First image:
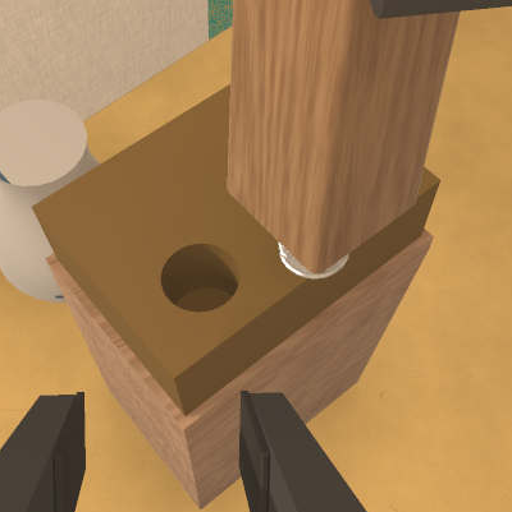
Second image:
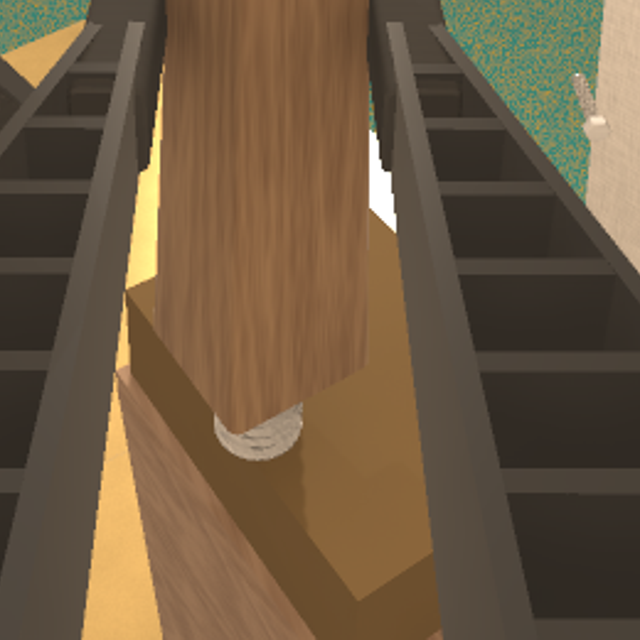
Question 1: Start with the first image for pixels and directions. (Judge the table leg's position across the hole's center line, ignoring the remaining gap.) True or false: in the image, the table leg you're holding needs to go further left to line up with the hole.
True
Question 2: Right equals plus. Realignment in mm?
-25.0 mm
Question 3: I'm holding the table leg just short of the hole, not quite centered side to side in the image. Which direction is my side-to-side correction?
Leftward.
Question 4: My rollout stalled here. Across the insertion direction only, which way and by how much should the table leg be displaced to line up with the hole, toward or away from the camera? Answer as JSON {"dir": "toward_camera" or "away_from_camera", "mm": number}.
{"dir": "toward_camera", "mm": 6.2}
